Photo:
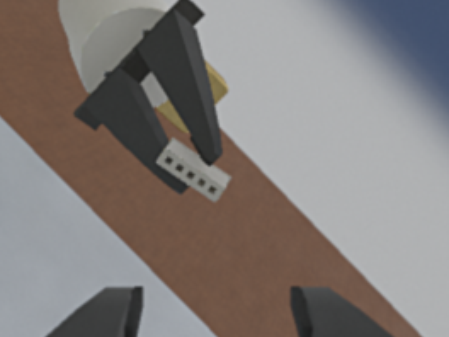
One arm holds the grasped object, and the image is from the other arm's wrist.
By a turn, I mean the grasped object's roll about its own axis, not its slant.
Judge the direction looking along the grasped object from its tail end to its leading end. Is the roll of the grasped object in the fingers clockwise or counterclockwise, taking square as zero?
clockwise

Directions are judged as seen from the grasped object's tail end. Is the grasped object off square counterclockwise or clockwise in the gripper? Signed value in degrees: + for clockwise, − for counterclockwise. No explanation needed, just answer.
11
